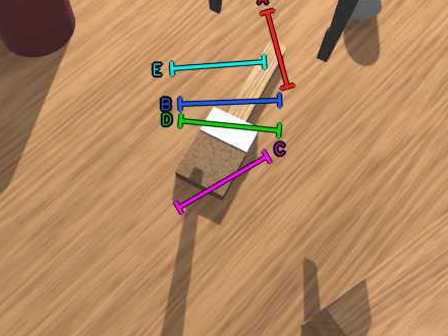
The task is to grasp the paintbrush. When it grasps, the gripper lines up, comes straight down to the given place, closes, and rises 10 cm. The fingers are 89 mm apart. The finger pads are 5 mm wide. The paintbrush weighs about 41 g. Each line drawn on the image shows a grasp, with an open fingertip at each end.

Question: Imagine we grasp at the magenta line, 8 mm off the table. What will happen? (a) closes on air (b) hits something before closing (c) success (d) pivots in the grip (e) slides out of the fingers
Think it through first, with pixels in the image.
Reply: Open fingertips: (178, 207) and (266, 156)
Way in: clear.
The fingers overlap it by 4 mm from their tips.
They meet a corner or a slope.
That's too steep for friction to hold.
Answer: e
